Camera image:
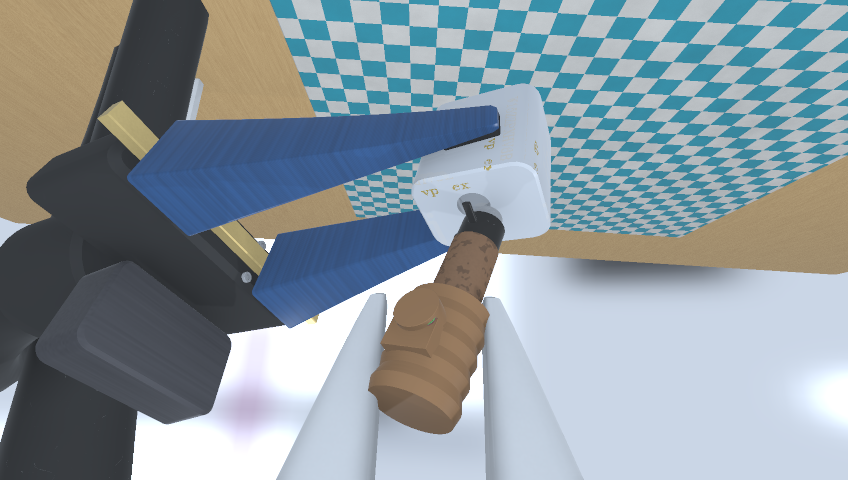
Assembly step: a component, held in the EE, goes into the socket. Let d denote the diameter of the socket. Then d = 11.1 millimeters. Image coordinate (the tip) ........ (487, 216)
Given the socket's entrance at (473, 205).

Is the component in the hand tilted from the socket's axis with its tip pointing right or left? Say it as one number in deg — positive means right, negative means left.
+10
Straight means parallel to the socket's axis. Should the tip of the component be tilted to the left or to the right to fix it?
The tip should be tilted to the left.
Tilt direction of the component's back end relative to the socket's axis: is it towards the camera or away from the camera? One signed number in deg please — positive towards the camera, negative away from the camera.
+1
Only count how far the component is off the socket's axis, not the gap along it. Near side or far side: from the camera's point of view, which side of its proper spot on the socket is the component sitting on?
Far side
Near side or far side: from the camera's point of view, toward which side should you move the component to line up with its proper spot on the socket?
Near side
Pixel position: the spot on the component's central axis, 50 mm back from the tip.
(435, 346)
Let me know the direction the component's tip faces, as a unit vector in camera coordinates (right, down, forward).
[0.36, -0.69, 0.63]
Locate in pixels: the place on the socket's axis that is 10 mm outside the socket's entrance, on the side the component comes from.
(469, 227)
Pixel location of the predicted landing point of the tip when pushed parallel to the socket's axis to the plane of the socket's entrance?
(488, 210)
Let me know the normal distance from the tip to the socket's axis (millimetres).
5.3 mm
